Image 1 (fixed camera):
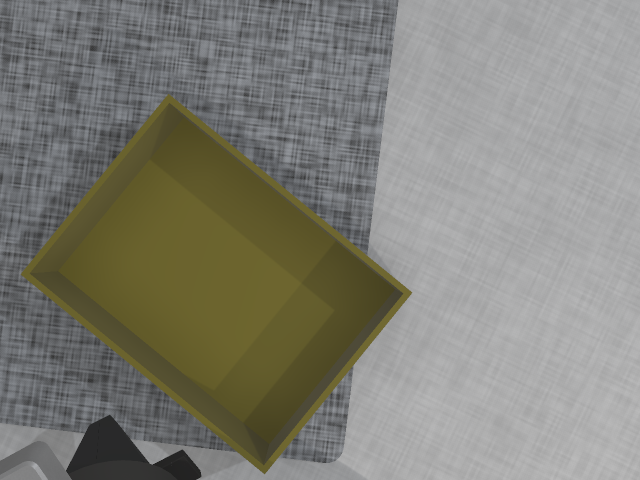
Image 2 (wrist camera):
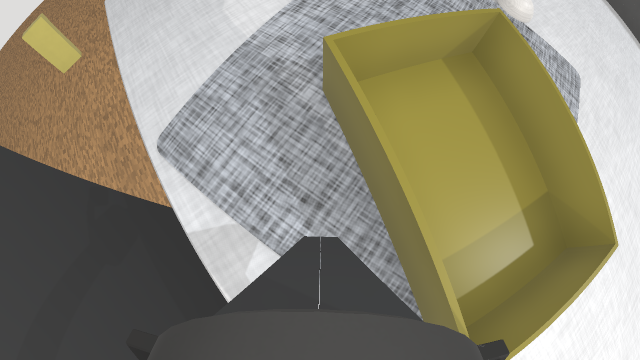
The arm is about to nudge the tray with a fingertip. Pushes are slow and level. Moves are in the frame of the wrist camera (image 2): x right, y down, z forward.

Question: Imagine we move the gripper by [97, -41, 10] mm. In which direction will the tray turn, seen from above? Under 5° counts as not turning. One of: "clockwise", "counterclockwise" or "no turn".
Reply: no turn

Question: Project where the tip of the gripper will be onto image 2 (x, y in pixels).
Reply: [499, 155]
